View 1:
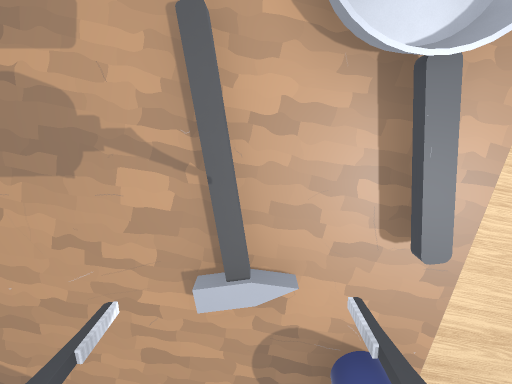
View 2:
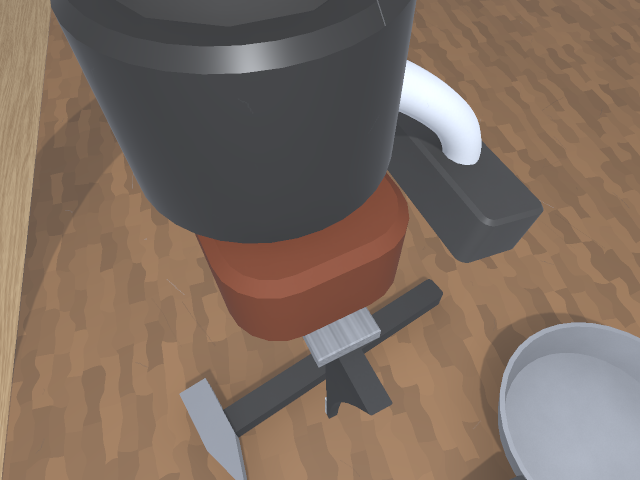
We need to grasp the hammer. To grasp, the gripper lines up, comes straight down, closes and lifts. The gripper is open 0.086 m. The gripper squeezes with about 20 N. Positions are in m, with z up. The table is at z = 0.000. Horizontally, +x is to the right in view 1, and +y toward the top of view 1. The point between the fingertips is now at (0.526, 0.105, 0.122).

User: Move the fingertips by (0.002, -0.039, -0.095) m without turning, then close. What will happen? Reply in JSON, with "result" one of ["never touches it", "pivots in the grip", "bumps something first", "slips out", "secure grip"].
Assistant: {"result": "never touches it"}
